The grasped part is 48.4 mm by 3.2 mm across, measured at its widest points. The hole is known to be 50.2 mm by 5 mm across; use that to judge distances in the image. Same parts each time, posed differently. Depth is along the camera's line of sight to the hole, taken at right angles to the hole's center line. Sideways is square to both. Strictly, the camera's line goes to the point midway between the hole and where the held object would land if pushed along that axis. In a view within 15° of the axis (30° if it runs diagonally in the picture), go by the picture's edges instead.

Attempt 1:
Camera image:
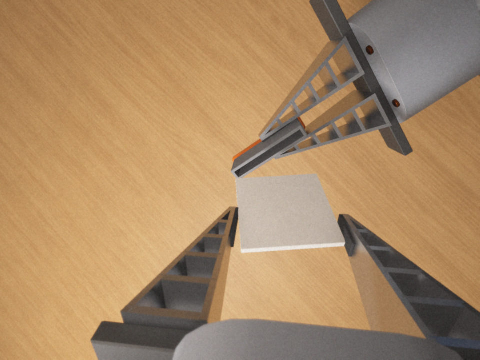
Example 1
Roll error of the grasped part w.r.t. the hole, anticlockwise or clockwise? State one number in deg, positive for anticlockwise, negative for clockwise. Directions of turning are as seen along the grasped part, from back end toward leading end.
-36
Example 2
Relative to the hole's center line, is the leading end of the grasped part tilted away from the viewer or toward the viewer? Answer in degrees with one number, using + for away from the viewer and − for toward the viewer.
-18
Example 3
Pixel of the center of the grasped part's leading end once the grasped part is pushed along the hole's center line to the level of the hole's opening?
[275, 167]

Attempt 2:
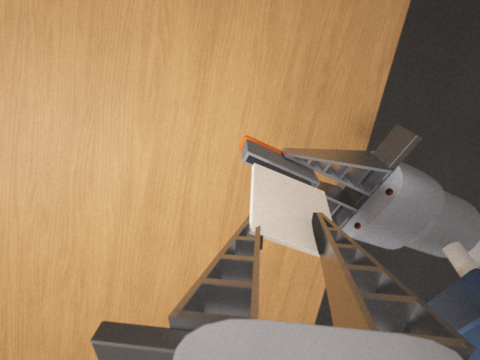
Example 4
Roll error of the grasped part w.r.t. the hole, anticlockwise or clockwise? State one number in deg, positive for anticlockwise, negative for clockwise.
1
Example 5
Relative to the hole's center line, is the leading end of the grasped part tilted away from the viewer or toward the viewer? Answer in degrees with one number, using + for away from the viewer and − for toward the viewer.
-8
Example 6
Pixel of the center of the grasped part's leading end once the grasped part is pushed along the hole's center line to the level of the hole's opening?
[286, 170]

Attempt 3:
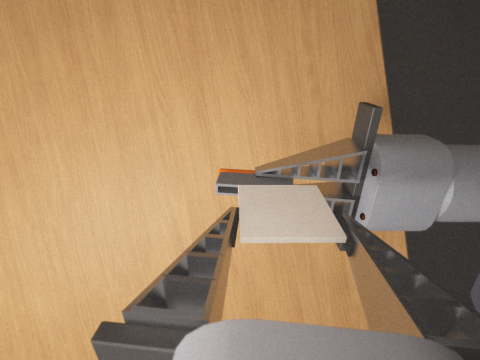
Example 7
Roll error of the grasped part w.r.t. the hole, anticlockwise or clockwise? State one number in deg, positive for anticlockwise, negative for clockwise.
0
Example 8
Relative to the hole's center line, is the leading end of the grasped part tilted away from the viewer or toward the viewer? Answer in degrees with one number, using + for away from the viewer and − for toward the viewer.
-3
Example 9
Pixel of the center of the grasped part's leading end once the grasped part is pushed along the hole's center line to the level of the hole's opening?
[276, 178]

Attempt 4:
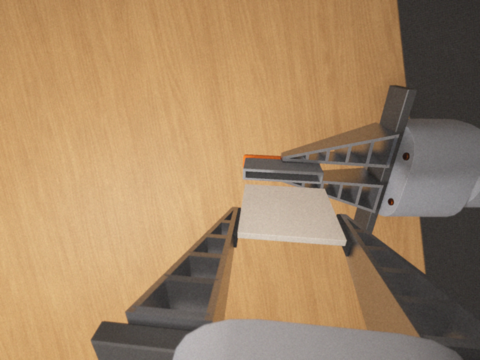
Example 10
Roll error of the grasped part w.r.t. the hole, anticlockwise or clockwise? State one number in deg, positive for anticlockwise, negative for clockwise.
0
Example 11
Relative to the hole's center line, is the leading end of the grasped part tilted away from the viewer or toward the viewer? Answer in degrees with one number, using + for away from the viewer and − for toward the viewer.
0
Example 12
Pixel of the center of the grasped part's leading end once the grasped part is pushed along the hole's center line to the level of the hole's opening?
[282, 176]

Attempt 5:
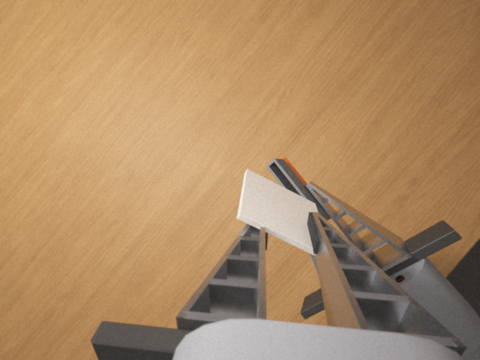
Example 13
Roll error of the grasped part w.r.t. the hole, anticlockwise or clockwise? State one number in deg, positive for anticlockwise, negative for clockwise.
16
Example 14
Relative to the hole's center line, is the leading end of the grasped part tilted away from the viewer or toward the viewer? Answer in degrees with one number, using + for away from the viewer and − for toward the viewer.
12
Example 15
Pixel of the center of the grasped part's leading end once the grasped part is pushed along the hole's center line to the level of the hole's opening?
[288, 186]

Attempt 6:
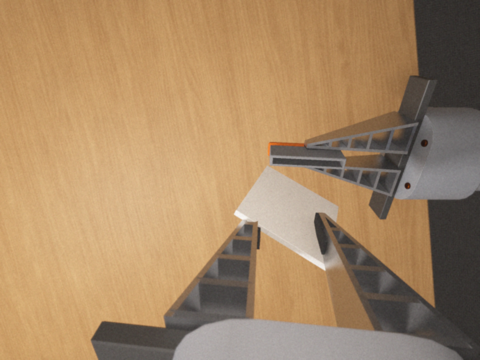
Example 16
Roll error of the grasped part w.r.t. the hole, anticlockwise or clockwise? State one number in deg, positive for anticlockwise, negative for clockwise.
-22
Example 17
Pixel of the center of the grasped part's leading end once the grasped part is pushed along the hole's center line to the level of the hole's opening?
[295, 161]

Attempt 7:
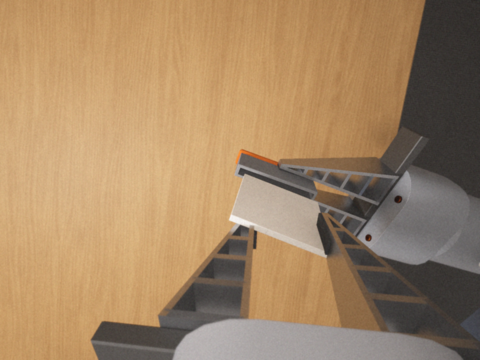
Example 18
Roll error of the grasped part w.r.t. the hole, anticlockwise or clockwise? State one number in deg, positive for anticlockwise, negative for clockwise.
0
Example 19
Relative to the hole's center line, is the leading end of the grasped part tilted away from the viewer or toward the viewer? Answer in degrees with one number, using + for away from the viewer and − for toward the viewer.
3
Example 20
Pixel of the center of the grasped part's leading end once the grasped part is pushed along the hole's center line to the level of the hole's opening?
[279, 186]

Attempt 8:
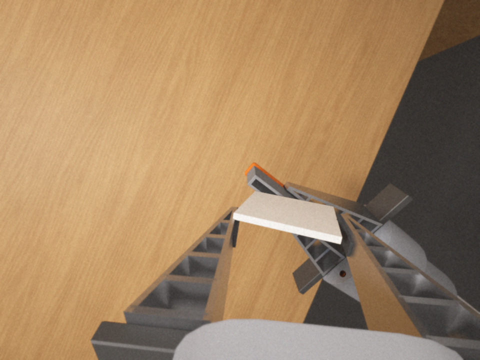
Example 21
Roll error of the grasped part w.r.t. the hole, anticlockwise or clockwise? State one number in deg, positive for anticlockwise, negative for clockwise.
32
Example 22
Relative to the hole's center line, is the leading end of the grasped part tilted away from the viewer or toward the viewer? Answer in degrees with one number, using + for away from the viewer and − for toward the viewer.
15
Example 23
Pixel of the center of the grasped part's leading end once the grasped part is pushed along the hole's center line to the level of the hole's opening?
[290, 195]
